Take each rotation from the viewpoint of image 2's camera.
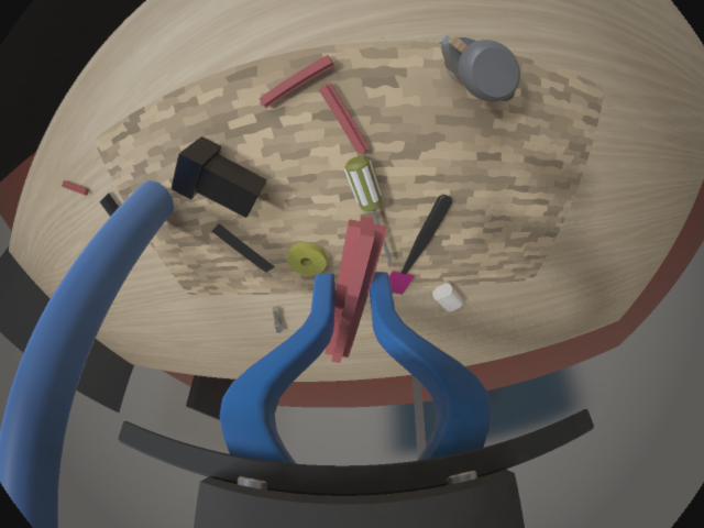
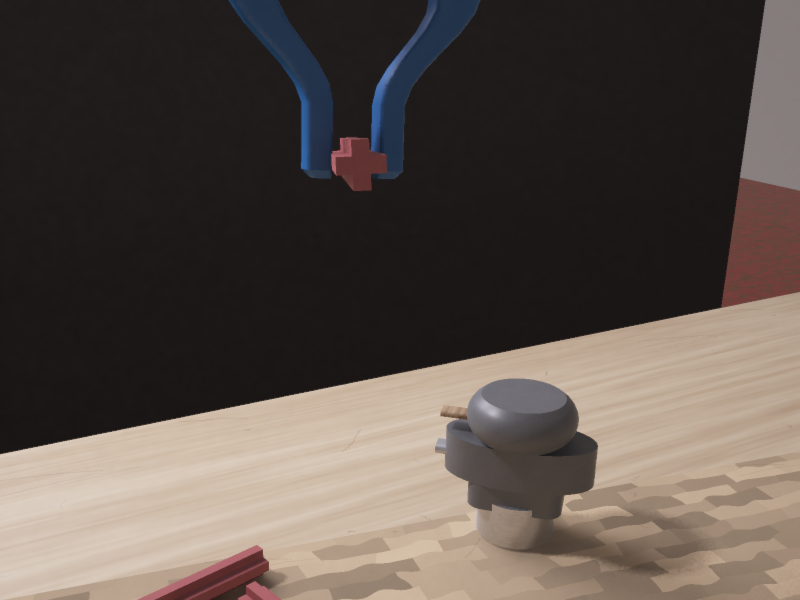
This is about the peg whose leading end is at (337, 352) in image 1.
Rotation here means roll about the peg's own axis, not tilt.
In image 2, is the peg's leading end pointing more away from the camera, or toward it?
Toward

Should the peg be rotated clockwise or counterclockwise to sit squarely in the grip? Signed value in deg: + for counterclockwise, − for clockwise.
-4
